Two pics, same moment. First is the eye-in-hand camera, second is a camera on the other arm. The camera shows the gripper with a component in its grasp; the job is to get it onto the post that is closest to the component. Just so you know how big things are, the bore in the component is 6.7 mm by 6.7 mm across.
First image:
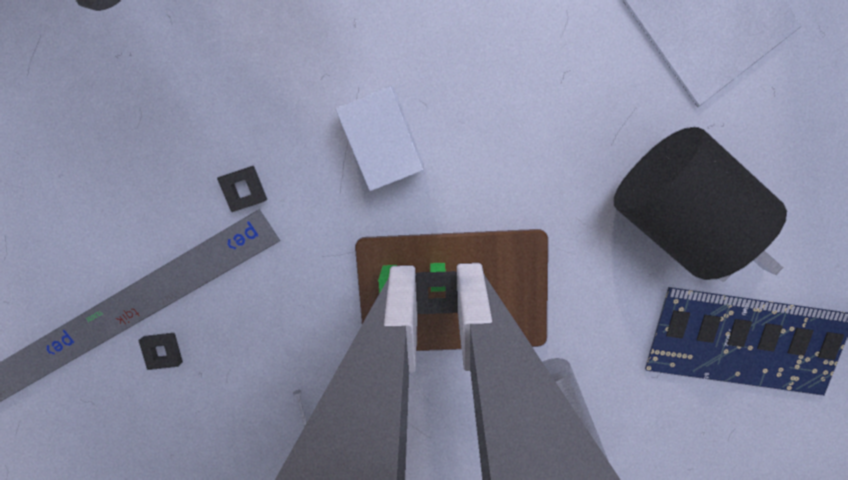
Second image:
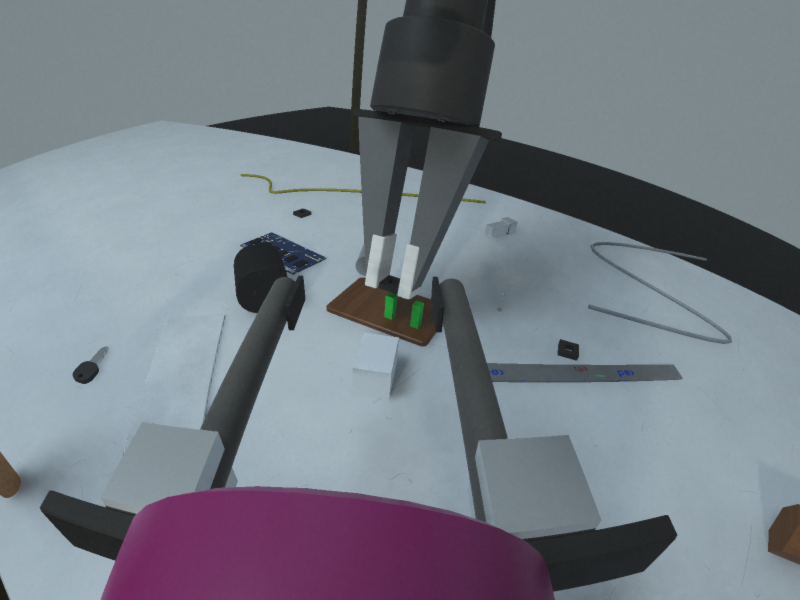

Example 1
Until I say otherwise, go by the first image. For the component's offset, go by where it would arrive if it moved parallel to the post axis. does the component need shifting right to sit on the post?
yes
